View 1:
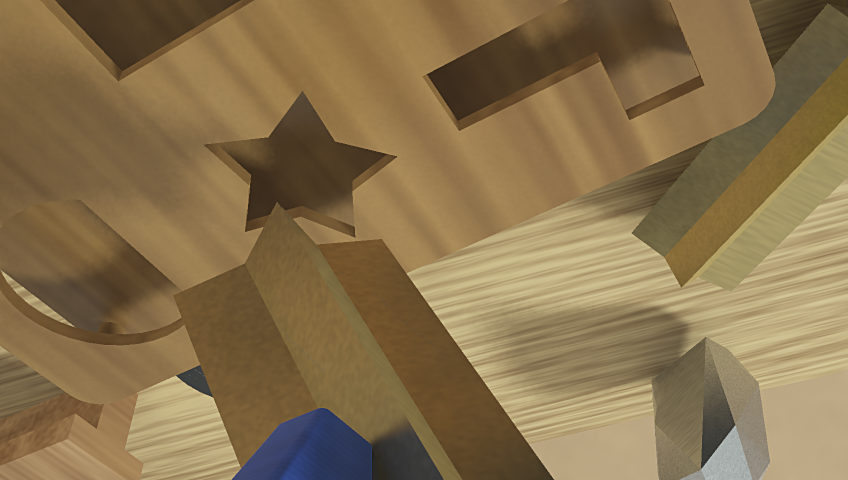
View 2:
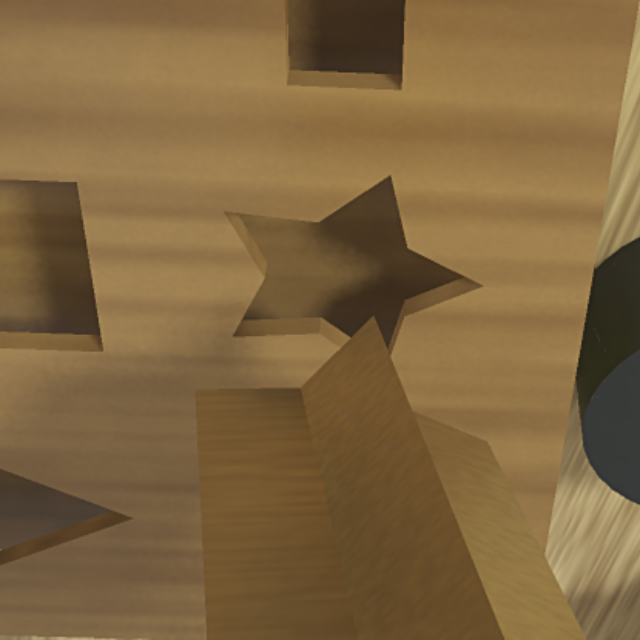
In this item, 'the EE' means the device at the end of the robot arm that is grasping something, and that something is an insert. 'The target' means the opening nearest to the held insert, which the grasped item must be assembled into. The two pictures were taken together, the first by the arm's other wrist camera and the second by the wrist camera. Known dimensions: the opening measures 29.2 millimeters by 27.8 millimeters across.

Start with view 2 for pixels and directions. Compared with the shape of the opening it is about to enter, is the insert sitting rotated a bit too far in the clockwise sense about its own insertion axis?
No
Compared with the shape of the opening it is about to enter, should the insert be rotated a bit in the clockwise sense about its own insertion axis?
Yes
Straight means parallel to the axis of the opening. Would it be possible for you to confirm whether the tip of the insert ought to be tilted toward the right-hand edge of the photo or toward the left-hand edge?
It ought to be tilted toward the right-hand edge.
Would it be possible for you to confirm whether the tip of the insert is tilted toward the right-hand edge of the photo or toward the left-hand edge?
It is tilted toward the left-hand edge.
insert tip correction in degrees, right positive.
8
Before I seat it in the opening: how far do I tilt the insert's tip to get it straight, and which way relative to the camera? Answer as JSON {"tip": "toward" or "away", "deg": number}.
{"tip": "toward", "deg": 23}
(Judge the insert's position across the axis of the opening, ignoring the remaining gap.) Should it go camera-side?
Yes.
